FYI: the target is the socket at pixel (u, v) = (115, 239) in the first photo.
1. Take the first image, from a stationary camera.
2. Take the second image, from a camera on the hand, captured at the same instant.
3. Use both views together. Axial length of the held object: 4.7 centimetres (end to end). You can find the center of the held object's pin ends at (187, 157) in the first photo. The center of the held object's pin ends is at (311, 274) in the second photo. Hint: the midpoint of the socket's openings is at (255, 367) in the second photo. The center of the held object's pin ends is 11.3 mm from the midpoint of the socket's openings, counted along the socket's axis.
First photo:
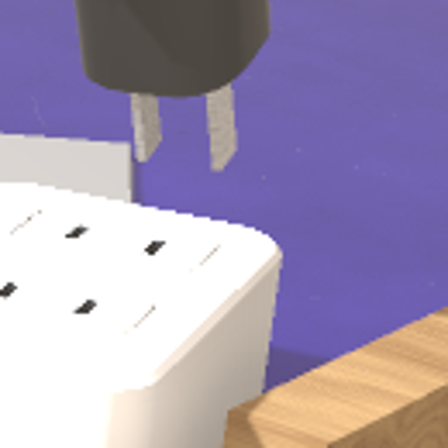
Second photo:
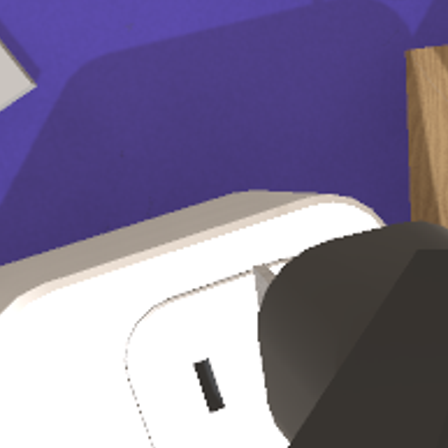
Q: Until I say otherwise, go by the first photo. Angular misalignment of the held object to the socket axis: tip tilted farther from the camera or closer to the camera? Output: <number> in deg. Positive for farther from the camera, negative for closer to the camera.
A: 15
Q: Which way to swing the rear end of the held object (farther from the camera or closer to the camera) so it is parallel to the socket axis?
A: farther
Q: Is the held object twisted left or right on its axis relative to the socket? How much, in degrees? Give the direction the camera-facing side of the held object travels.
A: left, 4°
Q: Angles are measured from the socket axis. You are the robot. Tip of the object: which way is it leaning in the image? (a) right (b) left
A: a
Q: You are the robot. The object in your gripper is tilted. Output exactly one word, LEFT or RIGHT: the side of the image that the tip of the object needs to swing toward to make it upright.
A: LEFT
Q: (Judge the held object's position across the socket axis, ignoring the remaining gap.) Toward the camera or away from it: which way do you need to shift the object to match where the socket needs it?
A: Toward
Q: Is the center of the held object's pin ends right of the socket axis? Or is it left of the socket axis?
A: right
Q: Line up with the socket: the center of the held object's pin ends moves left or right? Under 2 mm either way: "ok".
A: left
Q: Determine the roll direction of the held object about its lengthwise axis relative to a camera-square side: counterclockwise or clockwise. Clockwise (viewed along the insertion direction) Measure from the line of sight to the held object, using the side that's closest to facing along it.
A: clockwise
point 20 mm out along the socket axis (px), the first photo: (130, 113)
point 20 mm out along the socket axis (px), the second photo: (320, 387)
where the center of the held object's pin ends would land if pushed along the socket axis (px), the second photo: (274, 268)
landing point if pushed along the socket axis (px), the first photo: (178, 226)
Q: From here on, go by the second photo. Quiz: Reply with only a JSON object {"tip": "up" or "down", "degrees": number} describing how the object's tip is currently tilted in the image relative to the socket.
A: {"tip": "up", "degrees": 18}
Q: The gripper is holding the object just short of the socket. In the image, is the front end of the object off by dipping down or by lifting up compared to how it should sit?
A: up
